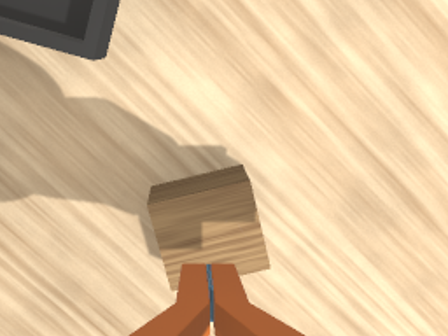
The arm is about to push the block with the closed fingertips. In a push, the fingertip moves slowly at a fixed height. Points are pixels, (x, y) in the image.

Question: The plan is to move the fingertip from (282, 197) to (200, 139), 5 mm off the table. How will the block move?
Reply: It slides, and turns counterclockwise by about 35° (seen from above).
